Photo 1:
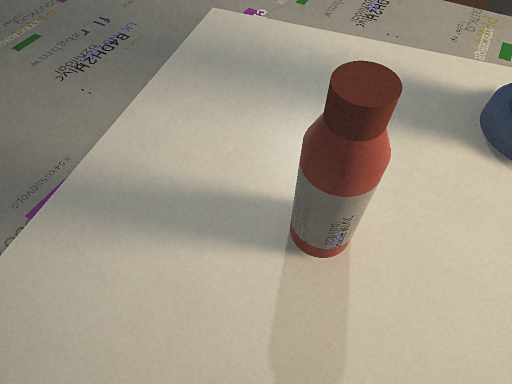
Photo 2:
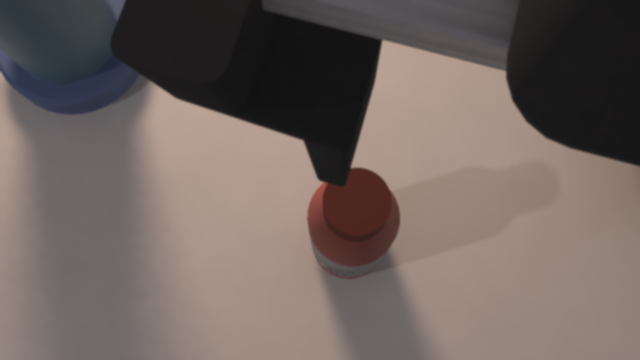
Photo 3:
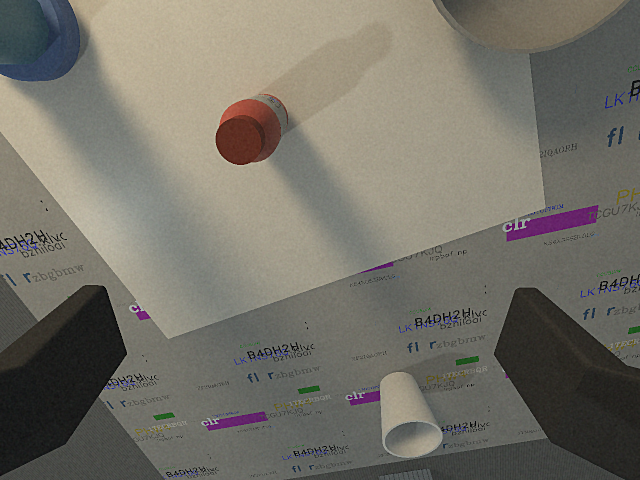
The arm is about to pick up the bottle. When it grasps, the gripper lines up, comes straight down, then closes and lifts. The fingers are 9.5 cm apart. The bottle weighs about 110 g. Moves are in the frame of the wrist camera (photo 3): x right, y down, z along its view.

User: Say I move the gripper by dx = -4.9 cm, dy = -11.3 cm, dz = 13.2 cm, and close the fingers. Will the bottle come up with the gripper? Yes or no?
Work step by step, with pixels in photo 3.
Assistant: Open fingertips: [167, 95] and [315, 98]
Their height above the table: 10.3 cm
Way in: clear.
The fingers overlap it by 2.3 cm from their tips.
They only catch its edge, so the first finger pushes it aside.
Answer: No

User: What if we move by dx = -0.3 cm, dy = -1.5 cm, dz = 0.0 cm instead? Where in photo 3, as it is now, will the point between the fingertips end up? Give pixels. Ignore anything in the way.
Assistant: [298, 262]

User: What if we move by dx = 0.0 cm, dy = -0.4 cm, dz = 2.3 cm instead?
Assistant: [312, 292]

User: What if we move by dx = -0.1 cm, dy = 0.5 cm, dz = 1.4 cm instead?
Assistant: [310, 328]

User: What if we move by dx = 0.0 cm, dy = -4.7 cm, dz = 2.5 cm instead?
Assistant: [314, 156]

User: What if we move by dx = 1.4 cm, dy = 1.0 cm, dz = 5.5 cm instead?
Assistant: [349, 313]

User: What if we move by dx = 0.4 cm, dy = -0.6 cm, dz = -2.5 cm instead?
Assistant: [335, 326]
